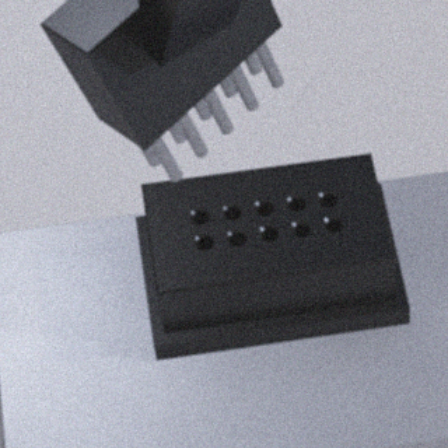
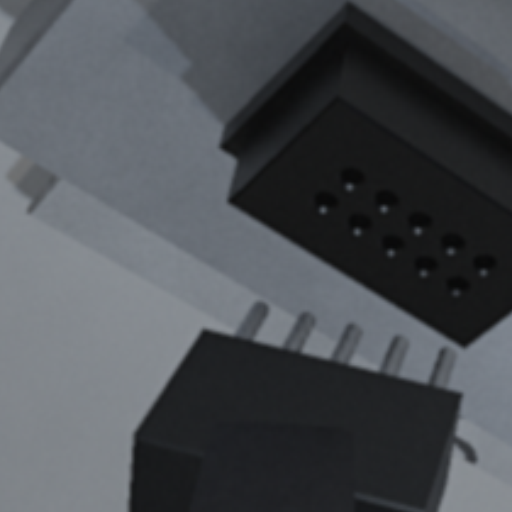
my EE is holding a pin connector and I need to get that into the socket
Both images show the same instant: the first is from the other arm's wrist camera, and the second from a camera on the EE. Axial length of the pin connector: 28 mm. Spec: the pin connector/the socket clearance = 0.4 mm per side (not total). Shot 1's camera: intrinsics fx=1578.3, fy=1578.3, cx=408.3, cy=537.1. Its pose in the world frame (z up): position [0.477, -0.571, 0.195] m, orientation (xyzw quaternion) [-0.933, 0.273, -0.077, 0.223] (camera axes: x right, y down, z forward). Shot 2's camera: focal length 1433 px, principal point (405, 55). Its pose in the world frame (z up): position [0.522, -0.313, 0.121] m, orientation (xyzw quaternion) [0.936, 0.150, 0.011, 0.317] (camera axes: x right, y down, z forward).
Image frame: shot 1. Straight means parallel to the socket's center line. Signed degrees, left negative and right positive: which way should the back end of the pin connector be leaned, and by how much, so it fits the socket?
+16°
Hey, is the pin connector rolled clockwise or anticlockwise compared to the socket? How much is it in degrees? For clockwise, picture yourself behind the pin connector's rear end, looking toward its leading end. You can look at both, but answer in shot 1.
Anticlockwise, 34 deg
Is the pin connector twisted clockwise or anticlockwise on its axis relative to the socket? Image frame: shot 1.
Anticlockwise
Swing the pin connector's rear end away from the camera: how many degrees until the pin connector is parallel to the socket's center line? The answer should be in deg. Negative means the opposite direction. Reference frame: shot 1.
-5
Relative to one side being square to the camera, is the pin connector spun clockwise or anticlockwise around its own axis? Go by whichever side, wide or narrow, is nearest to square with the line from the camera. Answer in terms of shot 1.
Anticlockwise
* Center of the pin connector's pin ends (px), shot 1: (216, 122)
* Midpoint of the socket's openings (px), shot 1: (266, 220)
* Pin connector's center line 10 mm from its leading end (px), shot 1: (189, 71)
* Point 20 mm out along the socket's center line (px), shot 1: (258, 133)
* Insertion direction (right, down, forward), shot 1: [-0.02, 0.46, 0.89]
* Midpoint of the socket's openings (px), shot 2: (405, 233)
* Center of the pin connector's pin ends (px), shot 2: (350, 351)
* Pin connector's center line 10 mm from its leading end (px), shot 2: (324, 407)
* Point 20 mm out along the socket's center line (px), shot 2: (391, 362)
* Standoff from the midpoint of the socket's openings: 23 mm
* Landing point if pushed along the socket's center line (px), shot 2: (370, 205)
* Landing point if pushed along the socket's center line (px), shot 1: (229, 222)
